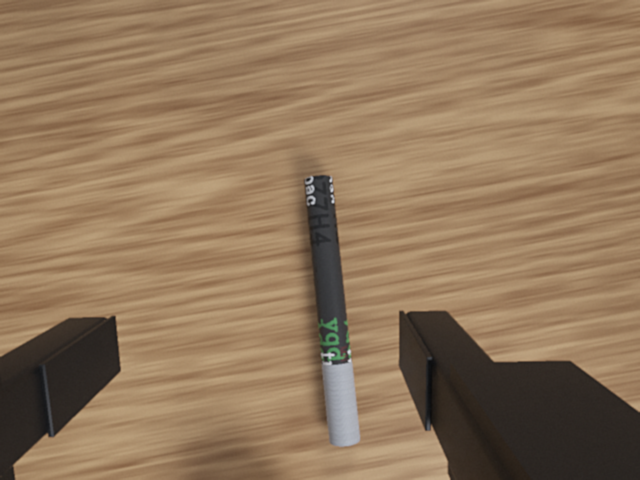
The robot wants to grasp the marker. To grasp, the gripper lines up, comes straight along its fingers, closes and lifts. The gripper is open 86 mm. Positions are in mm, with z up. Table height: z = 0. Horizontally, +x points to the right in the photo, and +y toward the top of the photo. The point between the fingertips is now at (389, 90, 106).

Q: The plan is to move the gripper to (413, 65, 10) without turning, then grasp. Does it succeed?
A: Yes.
